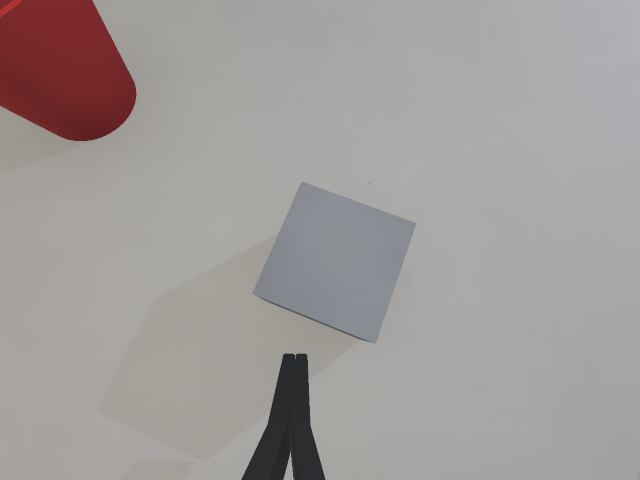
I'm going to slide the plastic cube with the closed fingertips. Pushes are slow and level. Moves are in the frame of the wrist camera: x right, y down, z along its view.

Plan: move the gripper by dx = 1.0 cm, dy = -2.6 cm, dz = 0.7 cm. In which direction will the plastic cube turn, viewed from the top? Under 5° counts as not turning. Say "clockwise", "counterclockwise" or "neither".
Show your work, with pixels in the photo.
The push goes from [295, 369] to [320, 302].
In the photo, it goes mostly up.
The center of mass is at [334, 268]. Projected to the push's height, it's at [335, 262].
The push's line passes through the center of mass.
Pushing up, through the center of mass, slides it with almost no turn.
Answer: neither

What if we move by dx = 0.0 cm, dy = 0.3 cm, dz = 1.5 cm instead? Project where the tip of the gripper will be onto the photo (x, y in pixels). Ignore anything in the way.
[298, 363]

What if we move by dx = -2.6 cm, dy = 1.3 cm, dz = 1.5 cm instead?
[237, 387]

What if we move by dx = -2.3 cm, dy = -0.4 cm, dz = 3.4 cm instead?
[254, 335]

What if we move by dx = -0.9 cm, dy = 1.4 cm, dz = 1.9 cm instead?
[279, 384]

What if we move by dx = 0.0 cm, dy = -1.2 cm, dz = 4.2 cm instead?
[301, 316]

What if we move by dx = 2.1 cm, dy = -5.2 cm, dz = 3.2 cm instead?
[342, 238]
